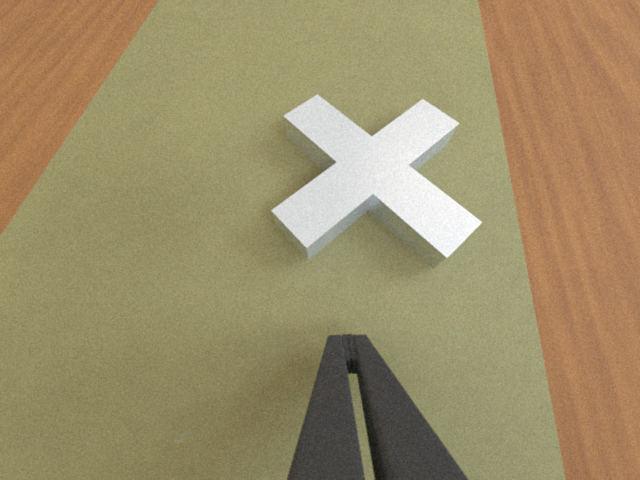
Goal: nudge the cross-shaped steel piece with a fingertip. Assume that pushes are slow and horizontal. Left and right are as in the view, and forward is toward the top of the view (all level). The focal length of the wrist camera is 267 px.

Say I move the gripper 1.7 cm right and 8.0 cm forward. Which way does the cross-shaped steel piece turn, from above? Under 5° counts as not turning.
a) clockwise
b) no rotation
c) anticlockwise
b

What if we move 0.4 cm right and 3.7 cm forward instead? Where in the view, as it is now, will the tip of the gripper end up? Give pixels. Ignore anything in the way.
(351, 257)

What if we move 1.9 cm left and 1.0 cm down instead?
(303, 341)

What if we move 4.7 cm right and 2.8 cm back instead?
(476, 420)
